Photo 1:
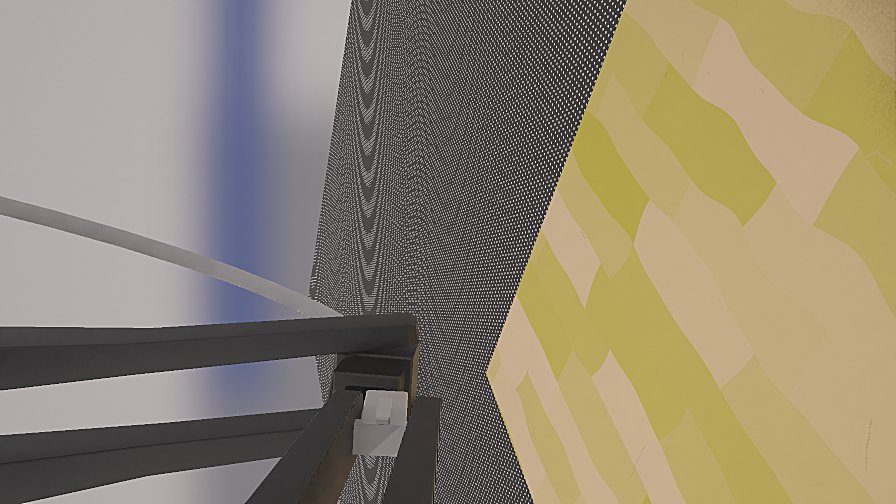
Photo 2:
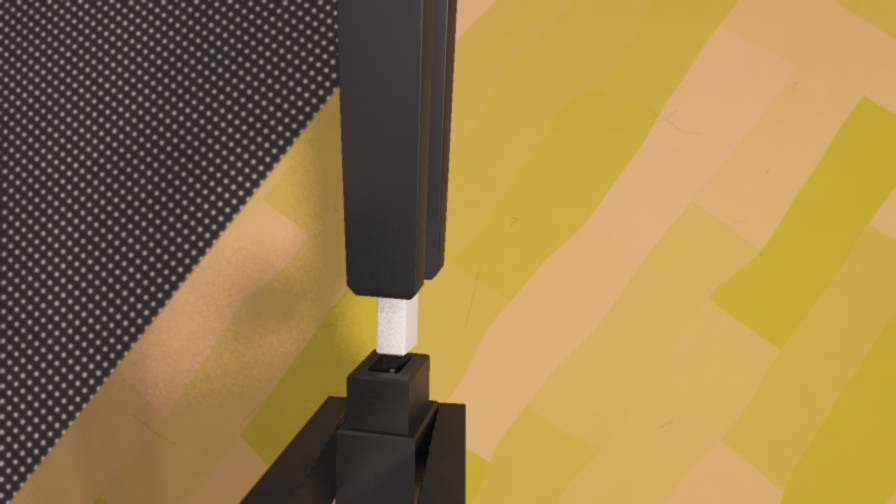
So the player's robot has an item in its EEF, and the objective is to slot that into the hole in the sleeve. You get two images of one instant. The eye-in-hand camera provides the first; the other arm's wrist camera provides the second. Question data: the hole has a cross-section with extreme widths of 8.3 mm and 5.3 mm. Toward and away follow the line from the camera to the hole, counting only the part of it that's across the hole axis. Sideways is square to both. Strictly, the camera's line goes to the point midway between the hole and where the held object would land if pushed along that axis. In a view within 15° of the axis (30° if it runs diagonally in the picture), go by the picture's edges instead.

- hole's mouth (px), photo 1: (365, 399)
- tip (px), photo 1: (386, 402)
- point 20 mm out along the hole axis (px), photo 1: (346, 438)
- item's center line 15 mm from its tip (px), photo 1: (382, 430)
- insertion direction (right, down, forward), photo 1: [0.05, -0.13, 0.99]
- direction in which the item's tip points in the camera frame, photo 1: [-0.04, -0.13, 0.99]
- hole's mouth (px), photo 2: (389, 363)
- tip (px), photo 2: (397, 349)
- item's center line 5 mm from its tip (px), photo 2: (397, 320)
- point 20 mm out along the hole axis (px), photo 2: (390, 243)
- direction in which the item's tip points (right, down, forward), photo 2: [-0.03, 0.99, 0.12]
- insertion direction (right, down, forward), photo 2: [-0.02, 0.98, 0.21]
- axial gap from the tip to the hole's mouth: 1.0 mm
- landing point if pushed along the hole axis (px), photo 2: (396, 354)
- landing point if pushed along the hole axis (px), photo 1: (387, 401)
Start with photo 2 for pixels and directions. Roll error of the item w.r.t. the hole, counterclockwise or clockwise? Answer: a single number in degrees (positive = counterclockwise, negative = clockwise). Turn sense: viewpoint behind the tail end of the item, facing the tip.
0
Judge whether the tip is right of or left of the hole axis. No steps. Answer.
right
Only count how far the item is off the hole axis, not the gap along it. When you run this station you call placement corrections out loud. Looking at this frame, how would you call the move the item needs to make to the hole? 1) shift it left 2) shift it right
1
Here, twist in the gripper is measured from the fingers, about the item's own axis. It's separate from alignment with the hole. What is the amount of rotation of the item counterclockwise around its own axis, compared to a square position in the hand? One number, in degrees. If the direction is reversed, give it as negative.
0
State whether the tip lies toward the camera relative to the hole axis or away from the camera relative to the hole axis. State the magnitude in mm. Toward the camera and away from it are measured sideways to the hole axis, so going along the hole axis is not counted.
away, 4.2 mm
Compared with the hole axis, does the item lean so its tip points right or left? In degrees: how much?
left, 1 degree
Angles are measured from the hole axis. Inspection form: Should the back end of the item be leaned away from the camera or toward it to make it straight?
The back end should be leaned 5° toward the camera.
